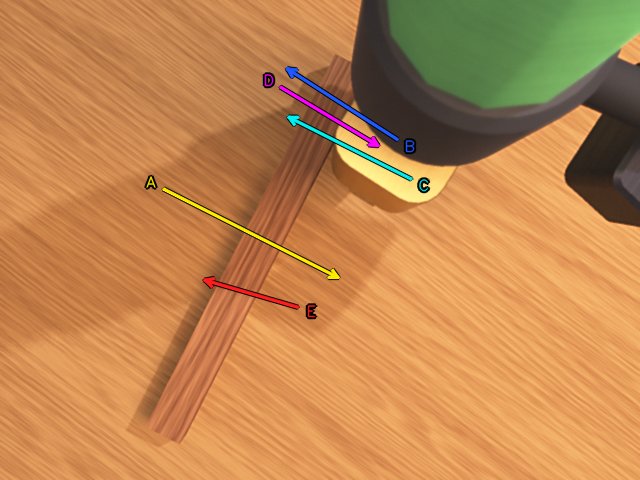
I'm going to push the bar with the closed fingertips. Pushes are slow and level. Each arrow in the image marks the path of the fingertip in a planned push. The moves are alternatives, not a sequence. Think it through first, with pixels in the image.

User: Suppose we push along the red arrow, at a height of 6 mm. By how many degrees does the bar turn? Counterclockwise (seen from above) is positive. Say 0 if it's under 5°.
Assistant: Center of mass: (259, 247)
Path: (297, 307) to (205, 280)
Looking along the push, its line passes 25 mm left of the center of mass.
Pushing on the left turns it clockwise.
Answer: -18

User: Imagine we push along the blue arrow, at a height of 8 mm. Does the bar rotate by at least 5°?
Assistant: Center of mass: (259, 247)
Path: (397, 139) to (287, 69)
Looking along the push, its line passes 88 mm right of the center of mass.
Pushing on the right turns it counterclockwise.
Answer: Yes.

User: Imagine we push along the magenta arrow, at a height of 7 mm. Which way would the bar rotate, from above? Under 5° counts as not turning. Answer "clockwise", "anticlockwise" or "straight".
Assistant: Center of mass: (259, 247)
Path: (280, 87) to (377, 145)
Looking along the push, its line passes 79 mm left of the center of mass.
Pushing on the left turns it clockwise.
Answer: clockwise

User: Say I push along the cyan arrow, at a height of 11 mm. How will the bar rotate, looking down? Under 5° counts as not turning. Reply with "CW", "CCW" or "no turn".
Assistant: Center of mass: (259, 247)
Path: (410, 178) to (288, 117)
Looking along the push, its line passes 68 mm right of the center of mass.
Pushing on the right turns it counterclockwise.
Answer: CCW
